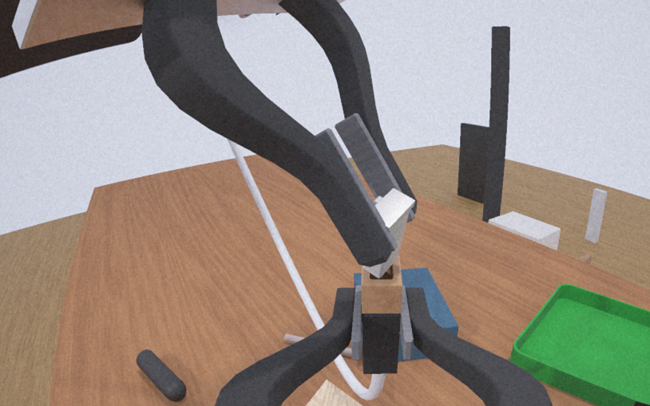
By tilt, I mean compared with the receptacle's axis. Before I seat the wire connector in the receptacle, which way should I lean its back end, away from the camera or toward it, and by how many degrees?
Away from the camera, by 22 degrees.
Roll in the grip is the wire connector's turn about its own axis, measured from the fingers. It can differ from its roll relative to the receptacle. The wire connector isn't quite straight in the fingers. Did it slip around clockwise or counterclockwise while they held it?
It slipped around clockwise, 13 degrees.
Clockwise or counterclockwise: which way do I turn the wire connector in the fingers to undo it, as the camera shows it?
counterclockwise
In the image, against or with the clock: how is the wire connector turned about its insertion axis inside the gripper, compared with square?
with the clock
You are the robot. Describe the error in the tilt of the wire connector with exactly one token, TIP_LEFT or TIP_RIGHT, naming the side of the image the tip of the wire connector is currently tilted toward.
TIP_LEFT
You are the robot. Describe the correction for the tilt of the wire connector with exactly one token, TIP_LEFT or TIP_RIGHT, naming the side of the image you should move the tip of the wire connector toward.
TIP_RIGHT
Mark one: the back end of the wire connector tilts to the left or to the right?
right
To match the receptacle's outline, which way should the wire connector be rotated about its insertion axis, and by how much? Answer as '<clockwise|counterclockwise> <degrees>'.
counterclockwise 35
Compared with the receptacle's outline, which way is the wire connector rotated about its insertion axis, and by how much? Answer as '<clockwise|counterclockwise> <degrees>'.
clockwise 35
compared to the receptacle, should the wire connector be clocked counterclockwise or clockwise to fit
counterclockwise
